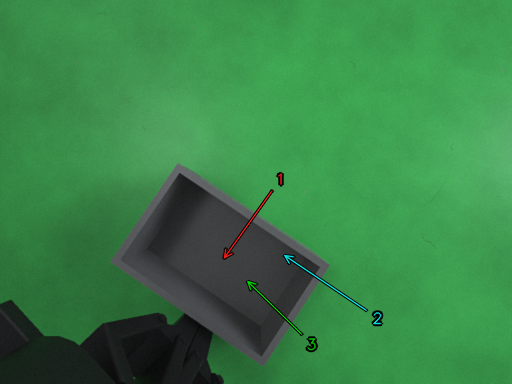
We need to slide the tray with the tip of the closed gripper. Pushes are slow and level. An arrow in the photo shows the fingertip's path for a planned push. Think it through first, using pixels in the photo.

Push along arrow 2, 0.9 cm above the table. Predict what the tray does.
Center of mass: (225, 255)
Path: (366, 310) to (284, 255)
Looking along the push, its line passes 2.1 cm right of the center of mass.
Pushing on the right turns it counterclockwise.
Answer: It slides, and turns counterclockwise by about 10° (seen from above).
